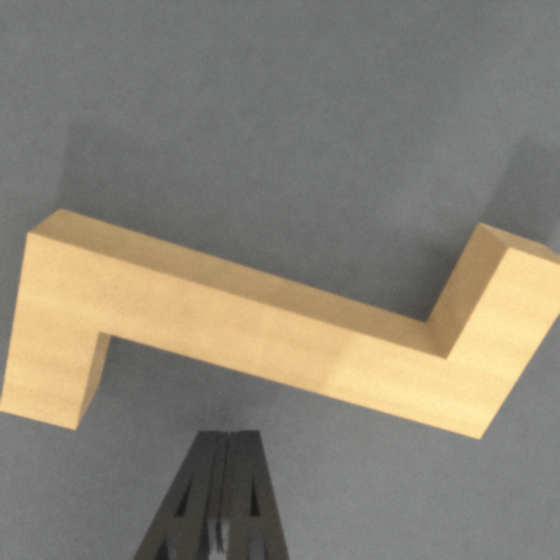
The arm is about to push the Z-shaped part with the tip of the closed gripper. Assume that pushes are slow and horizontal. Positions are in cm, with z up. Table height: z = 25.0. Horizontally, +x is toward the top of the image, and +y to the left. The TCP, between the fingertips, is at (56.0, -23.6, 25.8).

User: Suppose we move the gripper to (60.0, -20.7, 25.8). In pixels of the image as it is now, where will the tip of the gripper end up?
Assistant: (65, 279)

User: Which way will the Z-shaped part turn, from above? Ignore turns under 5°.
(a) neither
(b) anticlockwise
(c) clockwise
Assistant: c
